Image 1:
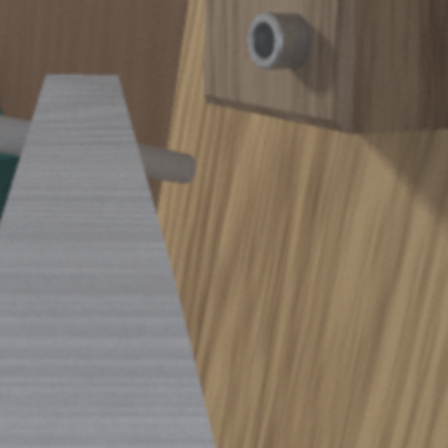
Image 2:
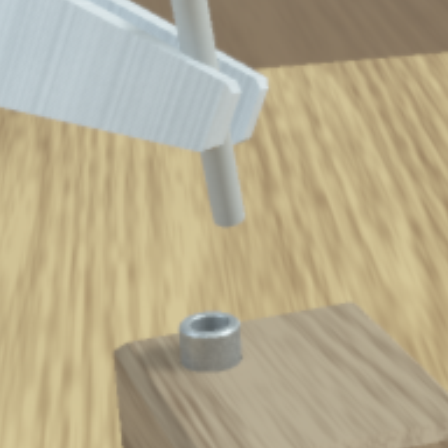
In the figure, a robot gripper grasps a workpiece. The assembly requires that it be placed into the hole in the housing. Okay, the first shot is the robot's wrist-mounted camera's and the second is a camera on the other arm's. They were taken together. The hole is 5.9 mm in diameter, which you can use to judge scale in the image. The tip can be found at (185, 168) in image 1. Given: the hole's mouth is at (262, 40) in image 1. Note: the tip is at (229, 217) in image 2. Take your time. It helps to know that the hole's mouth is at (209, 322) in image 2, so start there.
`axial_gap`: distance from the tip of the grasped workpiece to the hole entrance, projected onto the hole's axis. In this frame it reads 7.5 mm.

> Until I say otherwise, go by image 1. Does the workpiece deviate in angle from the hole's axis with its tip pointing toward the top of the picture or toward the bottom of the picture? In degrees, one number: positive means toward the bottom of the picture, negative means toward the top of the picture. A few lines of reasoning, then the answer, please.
Tip at (185, 168)
30 mm back along its center line: (34, 140)
If it were straight, that would be at (14, 181)
The difference has a component of 41.8 px toward the top of the picture
At about 6.79 px/mm, that's 41.8 / 6.79 = 6.2 mm
Its tail end leans asin(6.2 / 30) = 12° that way, so its tip points toward the bottom of the picture
=> 12
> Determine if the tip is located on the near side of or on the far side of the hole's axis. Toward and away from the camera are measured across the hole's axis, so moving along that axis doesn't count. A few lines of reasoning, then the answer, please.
Image 1: tip at (185, 168), hole at (262, 40)
Image 2: tip at (229, 217), hole at (209, 322)
Let g be the gap along the axis, d the offset away from image 1's camera, and s the offset downward in image 1
s ≈ 20.2 mm
In image 1 it looks 12.8 mm out along the axis: 0.81 g + 0.59 d - 0.06 s = 12.8
In image 2 it looks 4.3 mm across the axis (right is positive): 0.92 d - 0.4 s = 4.3
Solving: g = 7.5 mm, d = 13.5 mm
=> Far side
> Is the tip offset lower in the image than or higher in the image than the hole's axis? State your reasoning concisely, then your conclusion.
Tip at (185, 168), hole at (262, 40)
Gap along the axis ≈ 7.5 mm
Pushed straight in, it lands at (223, 165)
Its miss has a component of 123.2 px toward the bottom of the picture
Scale that way ≈ 6.1 px/mm
Offset = 123.2 / 6.1 = 20.2 mm
=> Lower
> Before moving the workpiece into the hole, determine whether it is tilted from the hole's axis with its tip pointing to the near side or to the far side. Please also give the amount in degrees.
12° to the far side
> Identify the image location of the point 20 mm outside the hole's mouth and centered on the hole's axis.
(152, 40)
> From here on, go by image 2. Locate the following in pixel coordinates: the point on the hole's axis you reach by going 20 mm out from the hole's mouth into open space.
(200, 195)
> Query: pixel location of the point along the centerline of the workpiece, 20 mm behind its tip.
(209, 112)
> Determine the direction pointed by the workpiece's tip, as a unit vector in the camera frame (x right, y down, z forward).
[0.20, 0.75, 0.63]
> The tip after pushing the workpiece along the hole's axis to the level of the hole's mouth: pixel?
(231, 261)
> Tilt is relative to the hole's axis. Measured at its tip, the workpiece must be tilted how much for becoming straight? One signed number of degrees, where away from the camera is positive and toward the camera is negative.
-16°
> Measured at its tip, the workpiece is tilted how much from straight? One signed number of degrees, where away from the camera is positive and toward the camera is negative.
+16°
